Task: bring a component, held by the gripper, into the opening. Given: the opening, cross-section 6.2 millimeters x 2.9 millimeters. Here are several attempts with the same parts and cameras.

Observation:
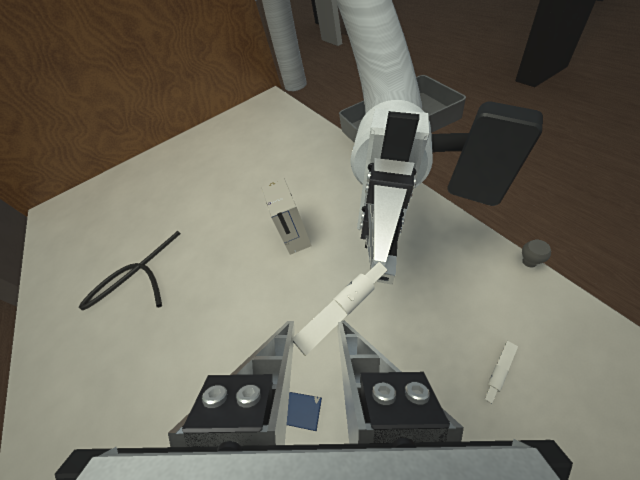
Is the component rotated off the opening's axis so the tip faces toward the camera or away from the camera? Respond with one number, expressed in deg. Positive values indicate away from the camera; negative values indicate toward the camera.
-1.0
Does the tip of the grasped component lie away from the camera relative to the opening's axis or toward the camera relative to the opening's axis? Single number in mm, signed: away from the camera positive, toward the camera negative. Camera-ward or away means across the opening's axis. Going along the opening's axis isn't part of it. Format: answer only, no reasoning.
-11.8
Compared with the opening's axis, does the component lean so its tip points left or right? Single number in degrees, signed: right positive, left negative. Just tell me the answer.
33.3
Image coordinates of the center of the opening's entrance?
[382, 278]

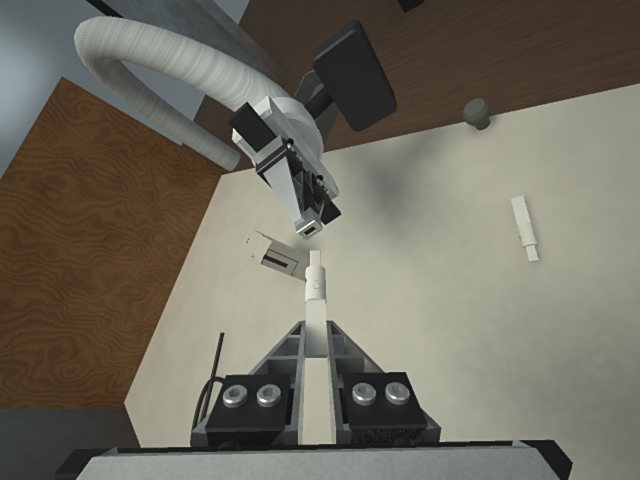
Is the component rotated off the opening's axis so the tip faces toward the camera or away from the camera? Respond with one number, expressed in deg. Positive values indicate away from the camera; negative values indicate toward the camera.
-3.5
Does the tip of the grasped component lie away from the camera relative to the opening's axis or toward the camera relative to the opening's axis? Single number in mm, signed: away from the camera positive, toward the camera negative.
3.3
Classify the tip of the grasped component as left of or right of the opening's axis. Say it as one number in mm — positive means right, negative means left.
0.1
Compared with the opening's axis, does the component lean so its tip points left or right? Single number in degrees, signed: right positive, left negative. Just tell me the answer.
10.0
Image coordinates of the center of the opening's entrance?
[310, 231]

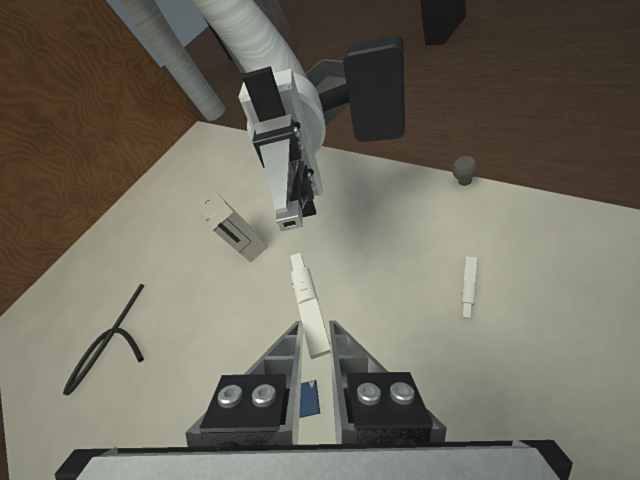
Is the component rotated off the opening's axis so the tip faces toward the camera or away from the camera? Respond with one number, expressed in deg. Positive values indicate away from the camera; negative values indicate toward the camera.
2.4
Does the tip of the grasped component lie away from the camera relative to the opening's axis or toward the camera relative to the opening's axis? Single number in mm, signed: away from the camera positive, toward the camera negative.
10.8
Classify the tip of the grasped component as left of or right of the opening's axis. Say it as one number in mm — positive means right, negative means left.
3.1
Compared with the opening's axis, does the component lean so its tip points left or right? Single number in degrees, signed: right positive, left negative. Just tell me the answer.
-9.7
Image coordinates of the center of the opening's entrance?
[289, 224]

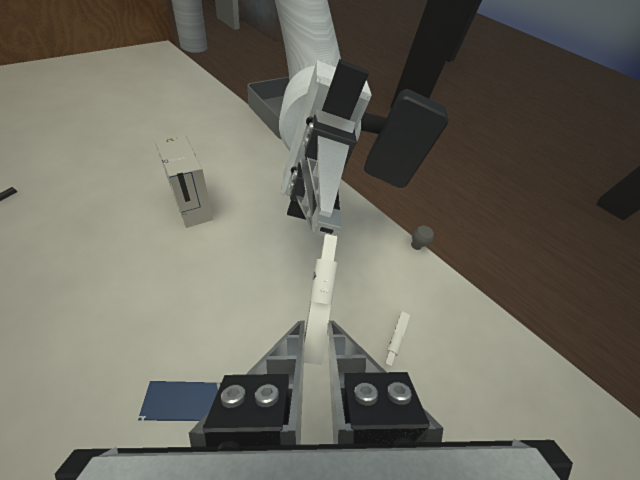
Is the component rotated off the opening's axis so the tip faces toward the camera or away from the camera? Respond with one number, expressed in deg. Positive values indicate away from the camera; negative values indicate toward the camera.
-31.2
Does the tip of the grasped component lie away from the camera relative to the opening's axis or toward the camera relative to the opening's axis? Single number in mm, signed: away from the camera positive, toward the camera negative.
-4.8
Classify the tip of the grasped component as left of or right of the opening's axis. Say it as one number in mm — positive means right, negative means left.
1.9
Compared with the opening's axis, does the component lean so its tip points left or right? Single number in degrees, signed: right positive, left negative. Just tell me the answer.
10.9
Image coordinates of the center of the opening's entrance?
[326, 230]

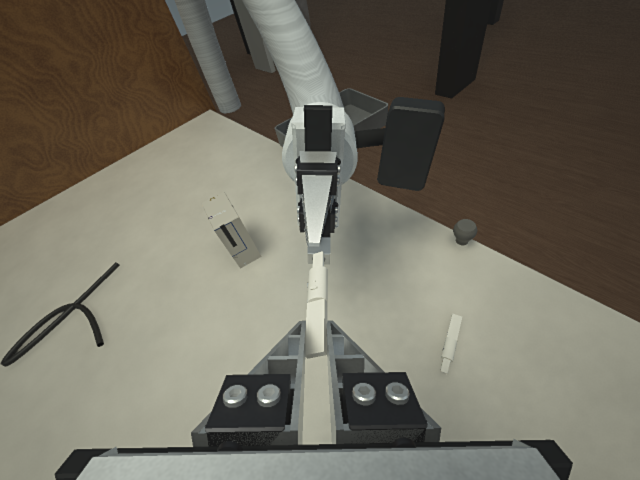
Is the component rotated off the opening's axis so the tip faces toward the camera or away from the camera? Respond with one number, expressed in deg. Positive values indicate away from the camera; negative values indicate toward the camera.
0.2
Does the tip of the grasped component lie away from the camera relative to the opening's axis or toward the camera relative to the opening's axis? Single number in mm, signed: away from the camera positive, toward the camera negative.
-4.1
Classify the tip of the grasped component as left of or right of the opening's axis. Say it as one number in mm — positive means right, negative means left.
-0.1
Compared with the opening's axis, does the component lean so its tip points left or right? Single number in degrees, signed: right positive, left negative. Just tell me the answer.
-0.4
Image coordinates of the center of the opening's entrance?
[318, 259]

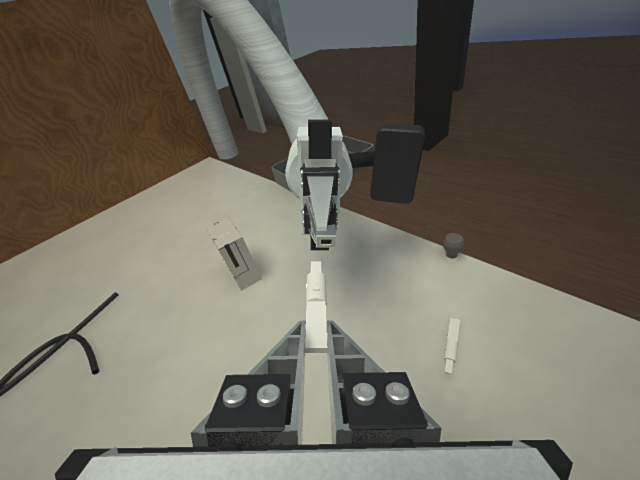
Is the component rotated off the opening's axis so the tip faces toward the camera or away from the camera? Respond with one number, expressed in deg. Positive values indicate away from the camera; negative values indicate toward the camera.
0.0
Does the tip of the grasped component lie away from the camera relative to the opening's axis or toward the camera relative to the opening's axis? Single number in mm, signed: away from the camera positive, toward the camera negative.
-0.2
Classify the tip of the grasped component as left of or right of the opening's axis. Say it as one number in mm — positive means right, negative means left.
-5.9
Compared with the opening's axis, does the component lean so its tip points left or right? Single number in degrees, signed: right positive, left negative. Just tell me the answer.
0.4
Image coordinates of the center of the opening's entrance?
[326, 241]

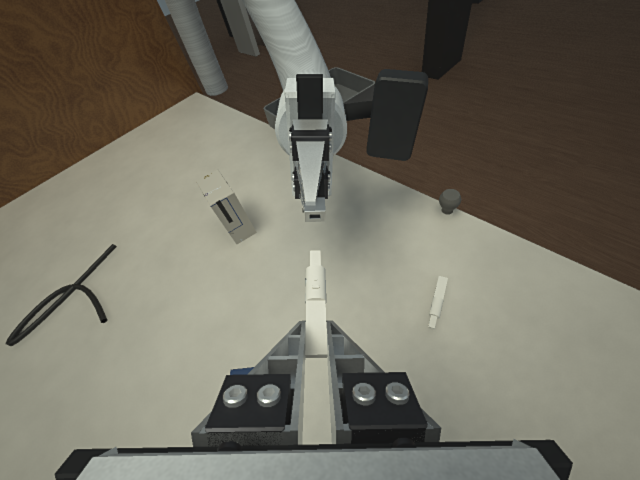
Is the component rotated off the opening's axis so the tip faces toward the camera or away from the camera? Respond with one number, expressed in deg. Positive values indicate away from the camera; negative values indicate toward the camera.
0.0
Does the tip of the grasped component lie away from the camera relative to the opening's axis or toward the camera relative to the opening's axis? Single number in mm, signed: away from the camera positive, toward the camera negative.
0.0
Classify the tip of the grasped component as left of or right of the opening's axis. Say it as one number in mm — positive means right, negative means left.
0.0
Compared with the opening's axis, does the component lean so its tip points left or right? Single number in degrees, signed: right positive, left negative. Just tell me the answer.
0.0
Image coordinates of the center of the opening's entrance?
[315, 216]

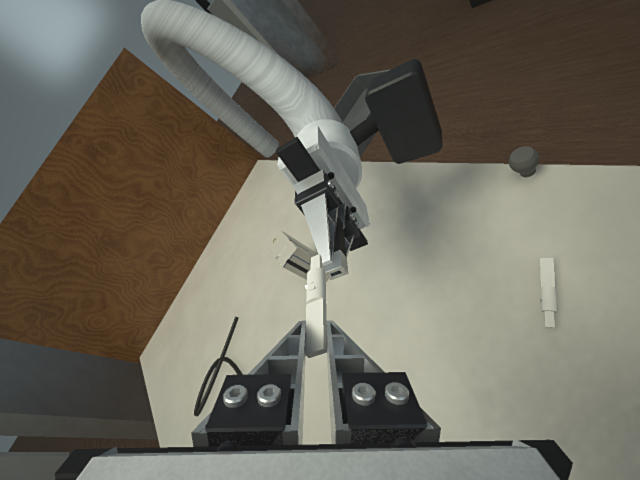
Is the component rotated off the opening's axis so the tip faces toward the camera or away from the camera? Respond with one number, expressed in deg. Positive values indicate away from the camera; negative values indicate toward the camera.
4.5
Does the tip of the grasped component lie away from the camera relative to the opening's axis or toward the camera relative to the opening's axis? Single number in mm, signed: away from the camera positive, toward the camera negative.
-17.7
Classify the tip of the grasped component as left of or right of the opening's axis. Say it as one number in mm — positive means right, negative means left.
-10.0
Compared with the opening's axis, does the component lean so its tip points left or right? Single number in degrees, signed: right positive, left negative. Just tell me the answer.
0.2
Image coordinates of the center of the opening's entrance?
[336, 273]
